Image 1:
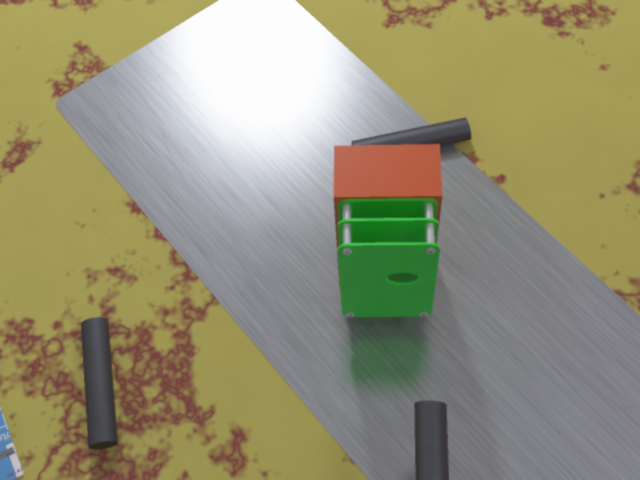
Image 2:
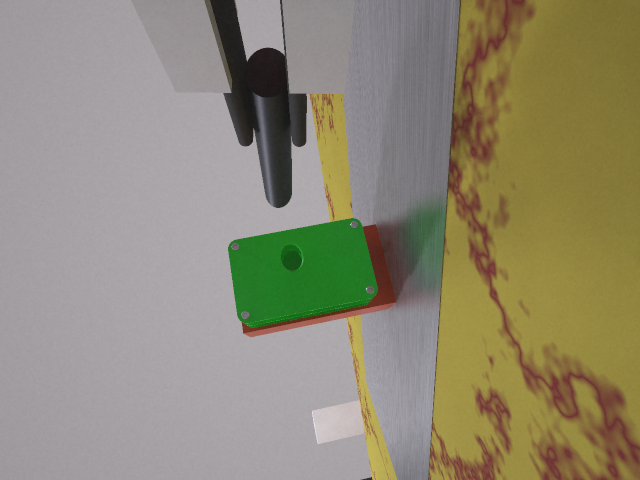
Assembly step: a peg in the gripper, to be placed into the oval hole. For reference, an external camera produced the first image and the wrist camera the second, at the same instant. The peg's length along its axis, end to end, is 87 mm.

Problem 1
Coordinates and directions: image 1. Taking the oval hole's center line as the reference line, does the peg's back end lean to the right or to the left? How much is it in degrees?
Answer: left, 1°
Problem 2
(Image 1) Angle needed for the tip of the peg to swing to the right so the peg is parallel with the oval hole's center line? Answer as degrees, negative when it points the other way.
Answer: -1
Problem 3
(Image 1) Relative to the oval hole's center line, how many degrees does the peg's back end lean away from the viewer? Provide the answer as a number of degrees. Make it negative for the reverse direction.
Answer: 2
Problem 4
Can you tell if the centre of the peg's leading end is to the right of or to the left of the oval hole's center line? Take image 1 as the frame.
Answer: right
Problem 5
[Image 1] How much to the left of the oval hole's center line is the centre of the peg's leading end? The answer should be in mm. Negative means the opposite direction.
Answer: -13.2
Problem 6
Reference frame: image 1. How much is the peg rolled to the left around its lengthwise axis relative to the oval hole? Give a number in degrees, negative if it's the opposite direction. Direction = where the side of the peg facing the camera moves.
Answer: -11
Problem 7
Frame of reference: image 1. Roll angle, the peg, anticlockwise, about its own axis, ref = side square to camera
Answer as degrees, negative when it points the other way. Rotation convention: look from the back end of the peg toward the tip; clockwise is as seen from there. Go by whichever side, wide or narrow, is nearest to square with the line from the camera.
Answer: -15
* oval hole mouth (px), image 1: (403, 279)
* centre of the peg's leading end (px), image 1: (430, 404)
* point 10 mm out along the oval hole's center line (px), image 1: (403, 293)
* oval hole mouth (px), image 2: (291, 257)
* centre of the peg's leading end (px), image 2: (278, 191)
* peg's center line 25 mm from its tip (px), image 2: (276, 168)
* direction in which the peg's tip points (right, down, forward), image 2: [-0.06, 0.30, 0.95]
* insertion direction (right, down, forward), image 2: [-0.02, 0.31, 0.95]
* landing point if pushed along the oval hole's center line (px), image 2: (287, 239)
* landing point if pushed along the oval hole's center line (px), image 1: (425, 278)
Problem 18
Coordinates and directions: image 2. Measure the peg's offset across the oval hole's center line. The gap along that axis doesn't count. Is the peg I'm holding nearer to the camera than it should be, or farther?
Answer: It's farther than it should be.
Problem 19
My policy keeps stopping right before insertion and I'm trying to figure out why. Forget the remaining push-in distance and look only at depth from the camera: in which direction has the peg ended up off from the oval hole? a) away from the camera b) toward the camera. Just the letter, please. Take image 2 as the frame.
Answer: a
